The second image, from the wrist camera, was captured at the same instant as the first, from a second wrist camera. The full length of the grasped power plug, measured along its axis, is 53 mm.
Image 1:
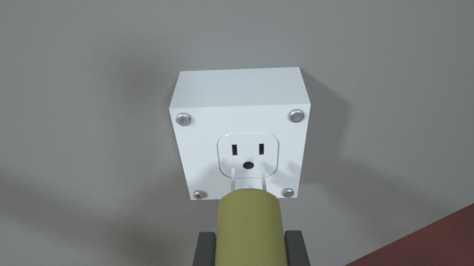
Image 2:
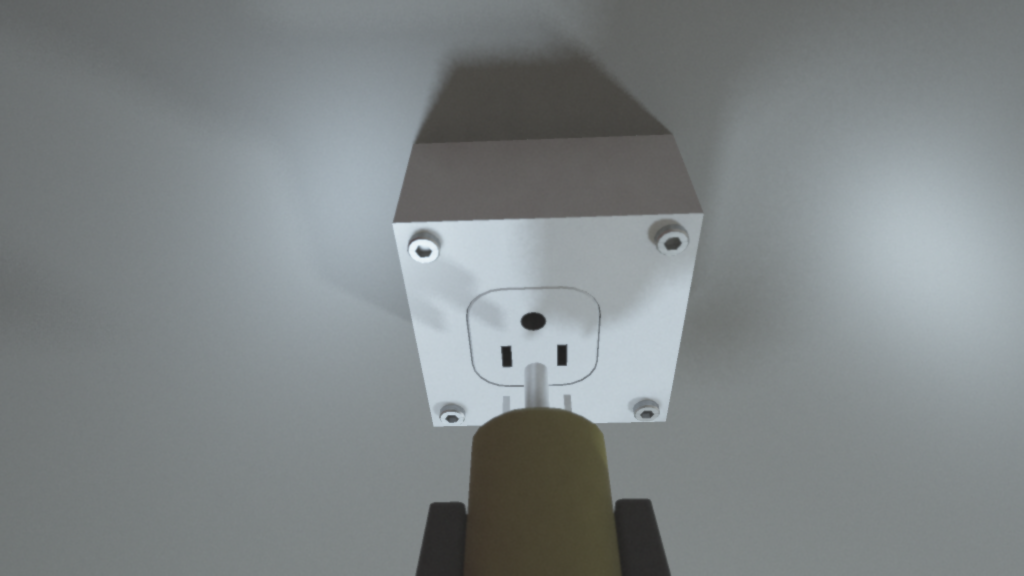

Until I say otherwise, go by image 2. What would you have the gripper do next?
It's lined up and straight, so slide it straight in.
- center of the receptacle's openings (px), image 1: (248, 157)
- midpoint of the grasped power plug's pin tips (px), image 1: (248, 179)
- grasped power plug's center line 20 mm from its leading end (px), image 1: (249, 218)
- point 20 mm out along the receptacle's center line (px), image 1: (249, 190)
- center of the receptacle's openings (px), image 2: (533, 340)
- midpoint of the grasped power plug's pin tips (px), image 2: (536, 387)
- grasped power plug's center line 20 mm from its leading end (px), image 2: (538, 471)
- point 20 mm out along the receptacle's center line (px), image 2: (535, 411)
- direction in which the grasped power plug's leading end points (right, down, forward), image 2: [0.01, -0.65, 0.76]
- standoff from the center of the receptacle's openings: 13.9 mm
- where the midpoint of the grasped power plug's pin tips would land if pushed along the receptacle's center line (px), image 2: (535, 340)
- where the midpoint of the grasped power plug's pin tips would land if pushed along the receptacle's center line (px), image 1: (247, 157)
